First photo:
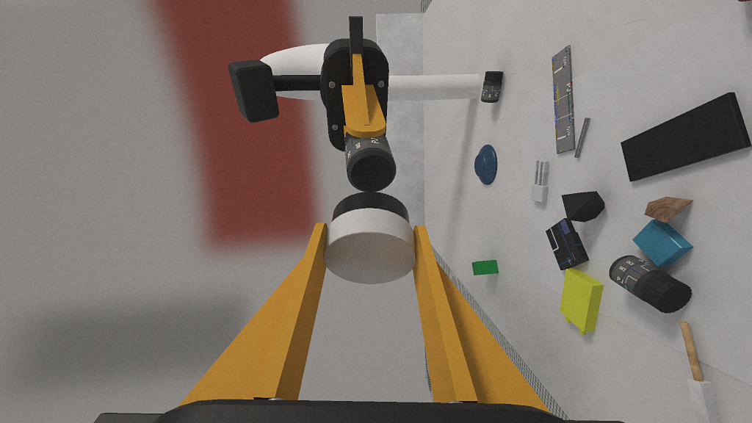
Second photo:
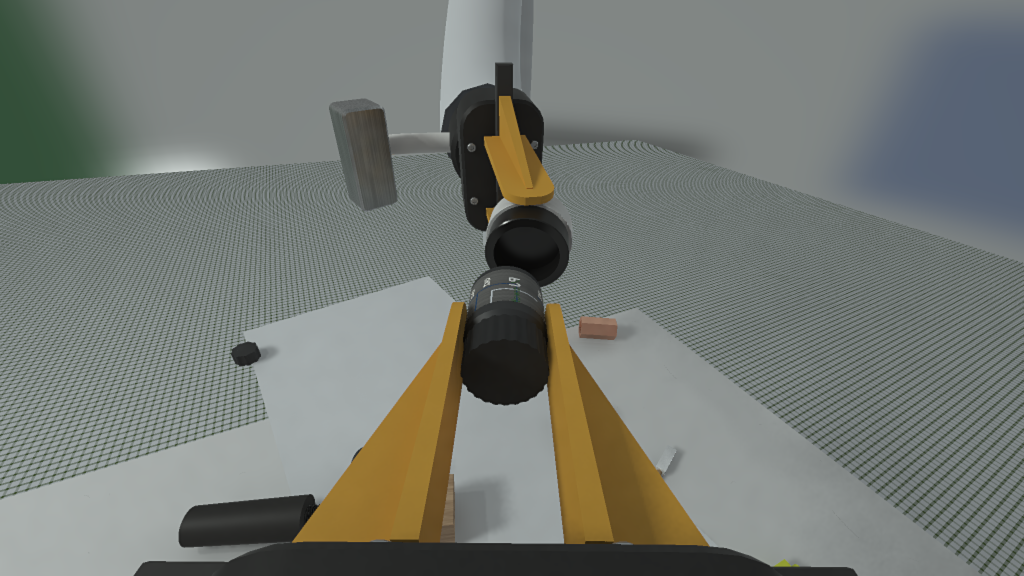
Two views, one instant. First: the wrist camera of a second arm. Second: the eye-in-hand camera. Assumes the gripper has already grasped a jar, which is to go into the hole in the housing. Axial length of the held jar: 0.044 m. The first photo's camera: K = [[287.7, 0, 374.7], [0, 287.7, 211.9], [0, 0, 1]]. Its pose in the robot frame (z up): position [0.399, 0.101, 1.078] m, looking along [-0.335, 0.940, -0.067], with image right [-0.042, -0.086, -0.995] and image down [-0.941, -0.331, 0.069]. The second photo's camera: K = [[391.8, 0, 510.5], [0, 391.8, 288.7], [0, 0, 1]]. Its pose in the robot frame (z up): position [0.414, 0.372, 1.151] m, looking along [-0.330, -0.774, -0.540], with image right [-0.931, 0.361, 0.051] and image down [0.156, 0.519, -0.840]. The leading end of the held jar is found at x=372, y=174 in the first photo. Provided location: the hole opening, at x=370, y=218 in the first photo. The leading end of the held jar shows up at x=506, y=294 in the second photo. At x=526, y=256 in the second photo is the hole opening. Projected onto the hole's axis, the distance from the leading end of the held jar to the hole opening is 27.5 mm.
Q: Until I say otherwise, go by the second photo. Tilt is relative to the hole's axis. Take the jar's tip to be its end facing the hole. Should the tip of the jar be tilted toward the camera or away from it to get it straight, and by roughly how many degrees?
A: Toward the camera, 8°
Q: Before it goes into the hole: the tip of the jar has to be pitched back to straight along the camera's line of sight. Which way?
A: Toward the lens
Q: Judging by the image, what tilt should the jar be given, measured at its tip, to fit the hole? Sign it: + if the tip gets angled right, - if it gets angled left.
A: 6°
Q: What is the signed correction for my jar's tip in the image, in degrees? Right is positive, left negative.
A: 6°
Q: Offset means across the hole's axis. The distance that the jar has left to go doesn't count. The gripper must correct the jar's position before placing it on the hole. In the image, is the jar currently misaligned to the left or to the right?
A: To the left
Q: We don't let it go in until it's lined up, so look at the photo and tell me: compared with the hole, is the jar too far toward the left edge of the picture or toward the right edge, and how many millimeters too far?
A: Toward the left edge, 5.4 mm
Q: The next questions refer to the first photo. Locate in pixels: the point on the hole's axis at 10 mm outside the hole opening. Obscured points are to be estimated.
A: x=371, y=204
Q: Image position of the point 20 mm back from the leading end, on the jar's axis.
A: x=368, y=156
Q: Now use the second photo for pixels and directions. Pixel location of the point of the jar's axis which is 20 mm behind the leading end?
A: x=505, y=325
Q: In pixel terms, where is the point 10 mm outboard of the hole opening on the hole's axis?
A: x=524, y=269
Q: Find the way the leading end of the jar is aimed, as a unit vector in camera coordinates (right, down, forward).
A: [0.00, -0.52, 0.86]
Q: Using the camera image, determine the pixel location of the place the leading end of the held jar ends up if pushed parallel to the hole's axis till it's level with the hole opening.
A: x=514, y=255
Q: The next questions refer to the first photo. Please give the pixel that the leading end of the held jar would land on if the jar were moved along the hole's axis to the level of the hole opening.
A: x=371, y=211
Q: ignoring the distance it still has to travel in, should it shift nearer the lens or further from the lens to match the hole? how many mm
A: further from the lens, 5.4 mm
